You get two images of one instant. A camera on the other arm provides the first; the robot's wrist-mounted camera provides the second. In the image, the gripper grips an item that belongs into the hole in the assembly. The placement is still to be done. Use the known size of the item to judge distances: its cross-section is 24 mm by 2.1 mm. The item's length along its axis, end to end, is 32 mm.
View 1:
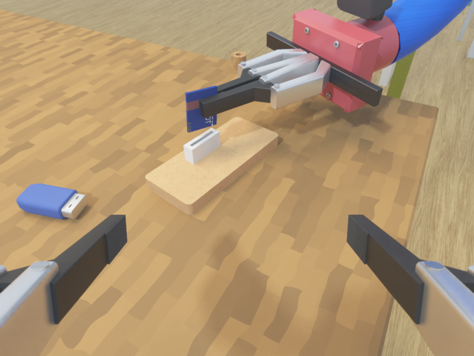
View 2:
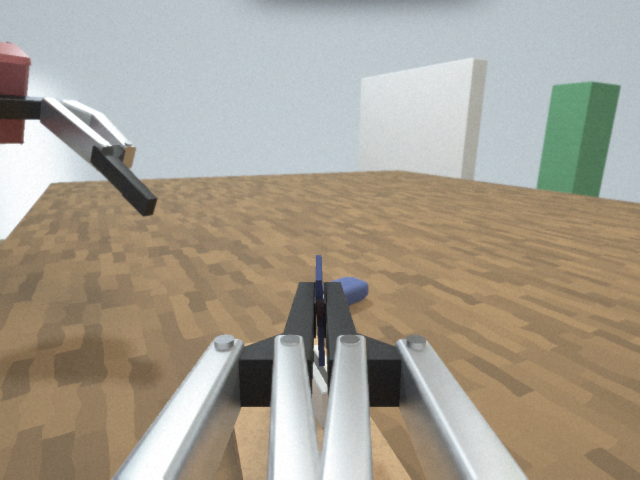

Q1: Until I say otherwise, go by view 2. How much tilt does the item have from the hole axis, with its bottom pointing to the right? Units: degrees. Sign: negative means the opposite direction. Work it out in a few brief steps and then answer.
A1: Bottom at (321, 347)
30 mm back along its center line: (318, 271)
If it were straight, that would be at (323, 270)
The difference has a component of 4.4 px to the left
At about 2.87 px/mm, that's 4.4 / 2.87 = 1.5 mm
Its tail end leans asin(1.5 / 30) = 3° that way, so its bottom points to the right
Answer: 3

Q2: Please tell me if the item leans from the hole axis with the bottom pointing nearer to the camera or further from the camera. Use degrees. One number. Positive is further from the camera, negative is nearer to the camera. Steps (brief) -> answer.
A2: If it were straight, the item would be seen about 60° from end-on
It's seen about 57° from end-on
Its tail end leans 60 - 57 = 3° nearer to the camera, so its bottom points further from the camera
Answer: 3

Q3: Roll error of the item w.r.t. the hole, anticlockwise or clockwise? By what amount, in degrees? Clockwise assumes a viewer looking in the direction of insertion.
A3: Clockwise, 18°
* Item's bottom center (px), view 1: (202, 128)
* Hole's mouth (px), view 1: (202, 138)
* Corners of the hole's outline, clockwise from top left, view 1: (189, 144), (211, 130), (214, 131), (192, 146)
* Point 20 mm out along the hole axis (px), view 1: (200, 115)
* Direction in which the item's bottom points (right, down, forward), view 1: [-0.06, 0.74, 0.67]
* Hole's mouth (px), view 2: (320, 366)
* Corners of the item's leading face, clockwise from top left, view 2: (319, 330), (324, 330), (325, 366), (318, 366)
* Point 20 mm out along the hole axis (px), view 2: (321, 317)
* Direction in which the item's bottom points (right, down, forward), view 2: [0.03, 0.95, 0.30]
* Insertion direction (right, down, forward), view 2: [-0.02, 0.97, 0.26]
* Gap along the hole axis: 8.5 mm
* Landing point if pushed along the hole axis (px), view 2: (321, 367)
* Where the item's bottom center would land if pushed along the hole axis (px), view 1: (202, 137)

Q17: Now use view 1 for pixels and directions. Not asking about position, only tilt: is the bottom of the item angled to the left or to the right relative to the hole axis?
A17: Left

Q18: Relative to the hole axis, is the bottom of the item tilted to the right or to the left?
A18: Left

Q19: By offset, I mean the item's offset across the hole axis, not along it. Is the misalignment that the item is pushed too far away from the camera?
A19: Yes

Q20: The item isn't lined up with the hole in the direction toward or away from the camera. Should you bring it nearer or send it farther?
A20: Nearer
